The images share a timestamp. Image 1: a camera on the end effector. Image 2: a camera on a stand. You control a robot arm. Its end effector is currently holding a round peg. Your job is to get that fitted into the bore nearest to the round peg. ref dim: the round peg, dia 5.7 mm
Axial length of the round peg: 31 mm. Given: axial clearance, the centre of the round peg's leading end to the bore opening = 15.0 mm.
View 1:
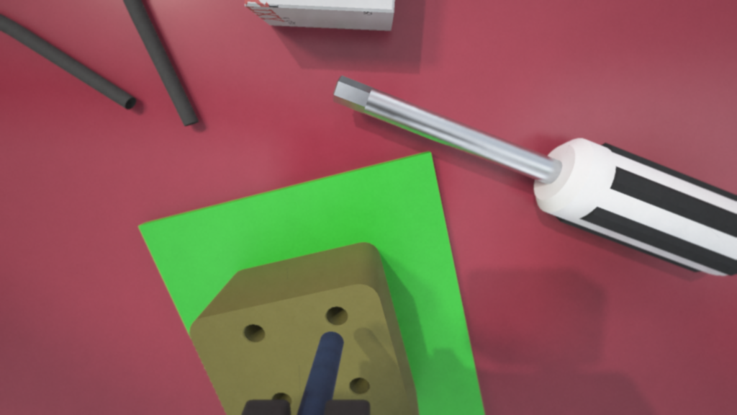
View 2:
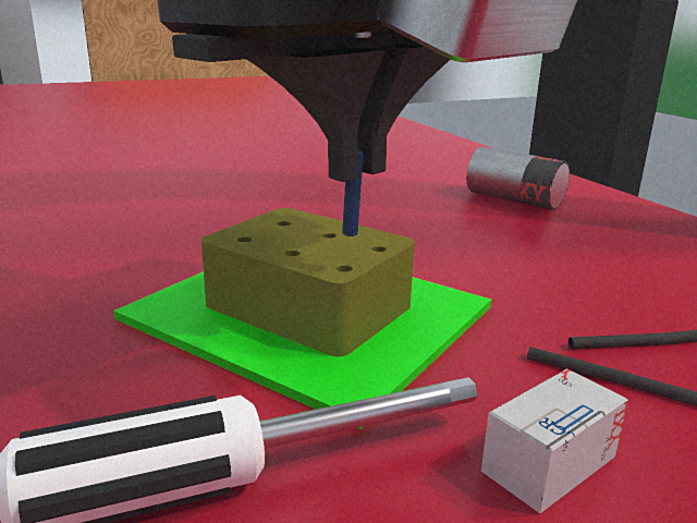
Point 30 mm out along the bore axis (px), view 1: [319, 405]
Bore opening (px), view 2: [344, 268]
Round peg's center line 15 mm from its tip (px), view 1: [319, 390]

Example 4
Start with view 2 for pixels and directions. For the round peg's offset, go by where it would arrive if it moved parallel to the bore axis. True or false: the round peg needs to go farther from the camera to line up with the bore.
True
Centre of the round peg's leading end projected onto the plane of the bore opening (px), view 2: [349, 271]
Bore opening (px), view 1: [336, 316]
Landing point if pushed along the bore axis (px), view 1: [339, 305]
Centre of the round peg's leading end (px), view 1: [332, 340]
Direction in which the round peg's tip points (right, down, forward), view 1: [0.06, -0.26, 0.96]
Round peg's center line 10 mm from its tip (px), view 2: [351, 207]
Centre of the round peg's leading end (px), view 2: [349, 233]
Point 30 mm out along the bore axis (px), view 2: [345, 191]
